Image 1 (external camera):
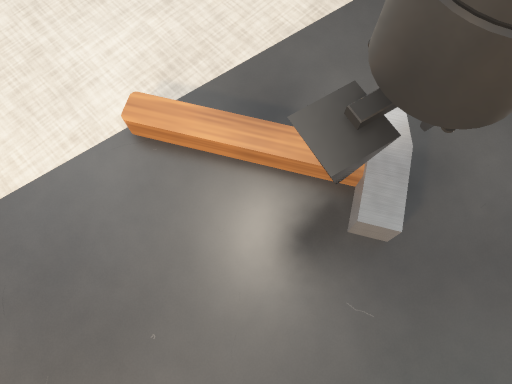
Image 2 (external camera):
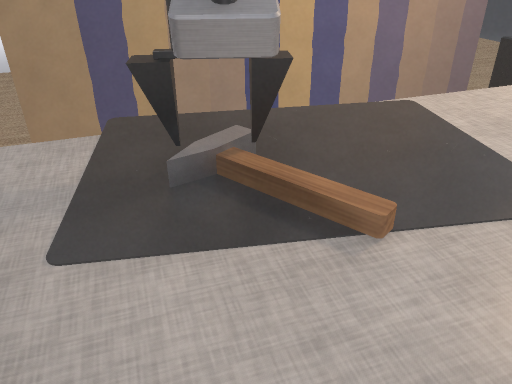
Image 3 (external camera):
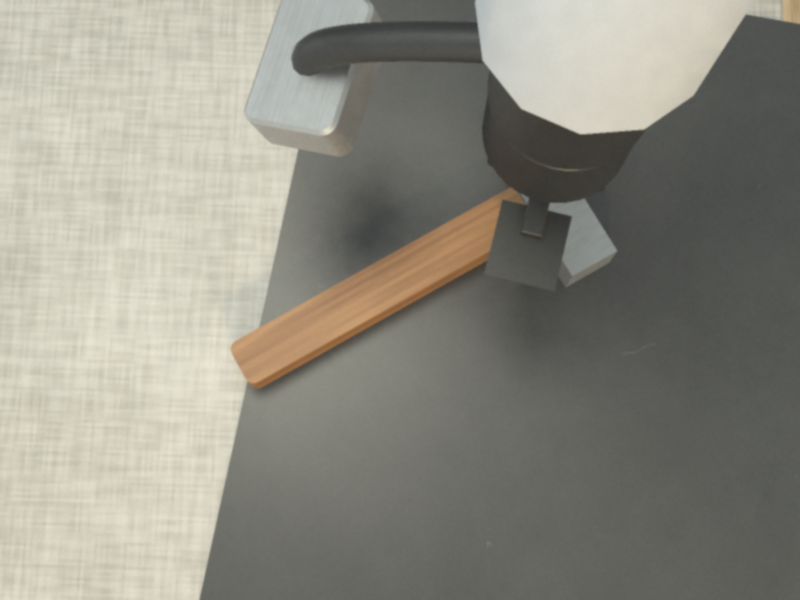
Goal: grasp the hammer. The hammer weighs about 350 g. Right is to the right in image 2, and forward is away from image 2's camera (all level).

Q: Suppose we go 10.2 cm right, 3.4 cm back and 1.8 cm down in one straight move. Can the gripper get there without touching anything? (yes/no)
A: no
